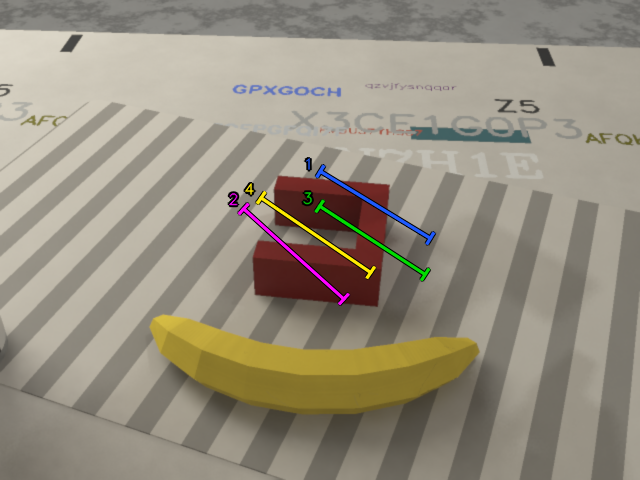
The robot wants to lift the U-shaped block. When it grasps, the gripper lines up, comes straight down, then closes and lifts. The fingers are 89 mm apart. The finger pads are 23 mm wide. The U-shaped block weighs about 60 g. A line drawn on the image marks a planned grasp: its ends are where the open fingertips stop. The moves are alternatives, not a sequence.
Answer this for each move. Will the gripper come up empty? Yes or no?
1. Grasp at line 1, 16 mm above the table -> Yes
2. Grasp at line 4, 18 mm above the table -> Yes
